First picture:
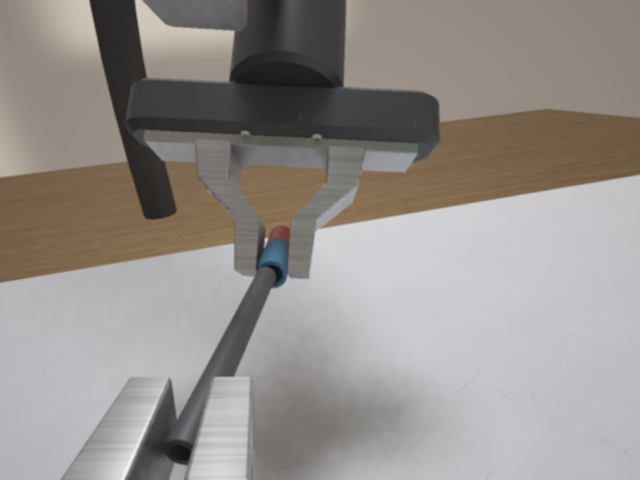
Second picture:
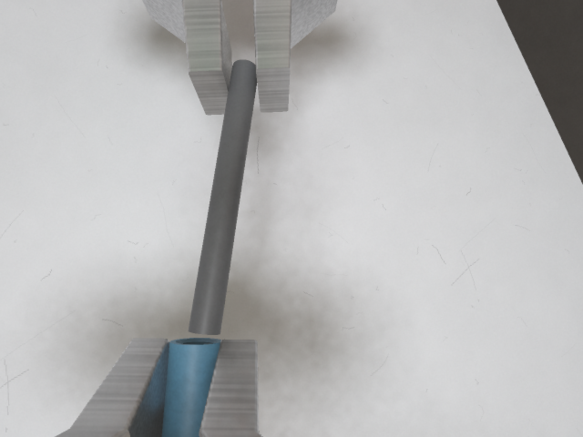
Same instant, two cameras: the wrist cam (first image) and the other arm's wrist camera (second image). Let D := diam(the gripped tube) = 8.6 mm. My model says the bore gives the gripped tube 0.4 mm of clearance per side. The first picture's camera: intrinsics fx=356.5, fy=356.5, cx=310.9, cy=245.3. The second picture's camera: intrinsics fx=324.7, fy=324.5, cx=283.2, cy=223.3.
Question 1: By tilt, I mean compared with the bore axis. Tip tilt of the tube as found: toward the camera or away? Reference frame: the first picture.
As found, the tip is tilted 2° toward the camera.
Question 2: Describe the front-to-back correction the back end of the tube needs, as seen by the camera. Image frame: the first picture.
Leaning toward the camera
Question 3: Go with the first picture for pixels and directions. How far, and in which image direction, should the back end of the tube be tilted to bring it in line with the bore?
5° to the right
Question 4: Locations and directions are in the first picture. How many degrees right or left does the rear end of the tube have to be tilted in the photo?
5° right.
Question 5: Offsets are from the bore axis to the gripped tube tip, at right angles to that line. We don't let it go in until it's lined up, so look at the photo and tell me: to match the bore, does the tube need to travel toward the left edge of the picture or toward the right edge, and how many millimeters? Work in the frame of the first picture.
Toward the right edge, 2.2 mm
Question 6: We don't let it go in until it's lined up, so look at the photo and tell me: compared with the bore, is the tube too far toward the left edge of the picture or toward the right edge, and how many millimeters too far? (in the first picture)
Toward the left edge, 2.2 mm
